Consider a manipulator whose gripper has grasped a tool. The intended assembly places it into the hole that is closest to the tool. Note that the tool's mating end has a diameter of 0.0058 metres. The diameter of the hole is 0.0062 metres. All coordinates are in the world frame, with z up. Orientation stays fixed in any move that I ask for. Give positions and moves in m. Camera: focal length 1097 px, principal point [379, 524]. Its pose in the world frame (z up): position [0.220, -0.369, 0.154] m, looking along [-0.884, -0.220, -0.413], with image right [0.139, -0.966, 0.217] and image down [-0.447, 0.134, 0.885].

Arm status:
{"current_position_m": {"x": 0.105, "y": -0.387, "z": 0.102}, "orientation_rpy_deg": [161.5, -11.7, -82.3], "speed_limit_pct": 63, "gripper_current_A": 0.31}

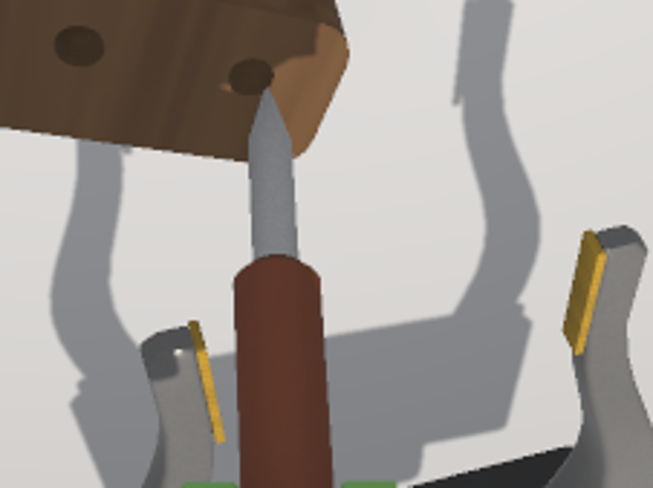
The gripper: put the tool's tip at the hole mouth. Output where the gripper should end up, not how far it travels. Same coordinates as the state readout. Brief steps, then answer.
Now at {"x": 0.105, "y": -0.387, "z": 0.102}
Move by {"x": 0.002, "y": 0.002, "z": -0.001}
x: 0.105 + 0.002 = 0.107
y: -0.387 + 0.002 = -0.385
z: 0.102 - 0.001 = 0.101
Answer: {"x": 0.107, "y": -0.385, "z": 0.101}
